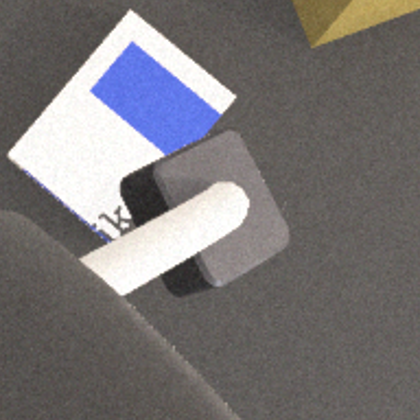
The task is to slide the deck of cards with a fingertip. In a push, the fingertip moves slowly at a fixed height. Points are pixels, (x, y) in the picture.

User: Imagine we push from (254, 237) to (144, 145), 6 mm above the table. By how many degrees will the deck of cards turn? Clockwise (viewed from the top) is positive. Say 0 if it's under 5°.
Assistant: 0
